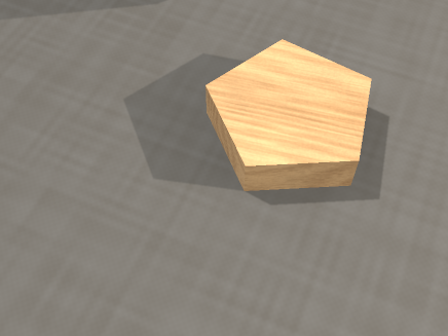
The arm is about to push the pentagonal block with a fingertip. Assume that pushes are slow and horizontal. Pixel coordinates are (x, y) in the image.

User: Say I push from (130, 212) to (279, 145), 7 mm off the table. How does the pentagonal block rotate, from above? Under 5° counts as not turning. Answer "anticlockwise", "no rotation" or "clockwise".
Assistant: anticlockwise
